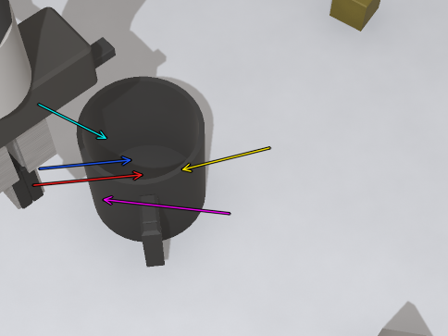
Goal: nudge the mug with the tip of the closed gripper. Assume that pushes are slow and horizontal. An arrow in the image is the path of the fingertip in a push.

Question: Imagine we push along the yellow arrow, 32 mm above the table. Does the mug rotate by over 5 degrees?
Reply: No
